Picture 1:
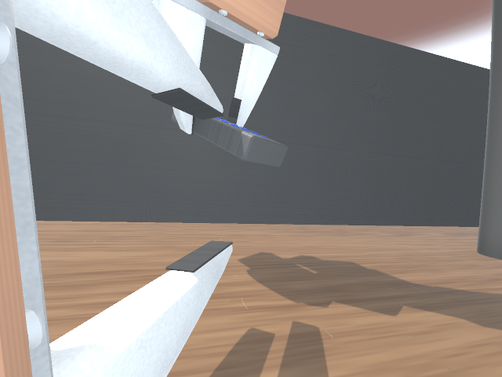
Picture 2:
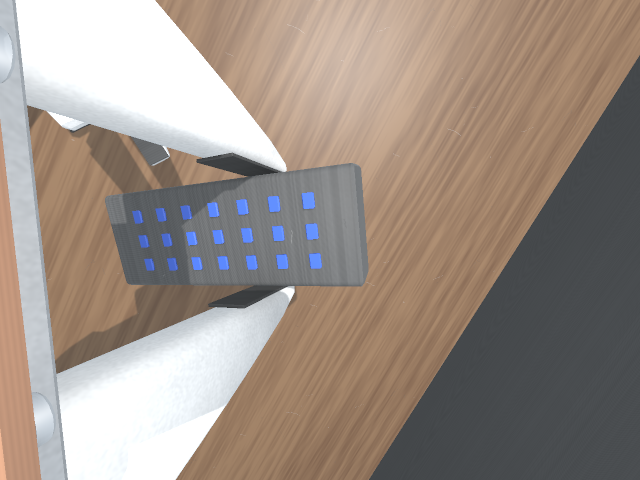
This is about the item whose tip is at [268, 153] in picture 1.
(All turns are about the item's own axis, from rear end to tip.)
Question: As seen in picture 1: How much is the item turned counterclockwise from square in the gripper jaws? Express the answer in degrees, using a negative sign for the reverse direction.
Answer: -9
